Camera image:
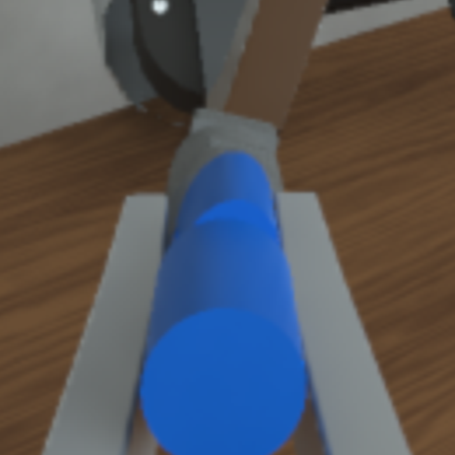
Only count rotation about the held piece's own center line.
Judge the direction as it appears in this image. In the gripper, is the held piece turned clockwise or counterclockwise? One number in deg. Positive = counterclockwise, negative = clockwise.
-14.0
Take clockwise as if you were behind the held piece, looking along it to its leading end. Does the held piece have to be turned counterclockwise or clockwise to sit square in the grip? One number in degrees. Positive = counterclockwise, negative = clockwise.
14.0
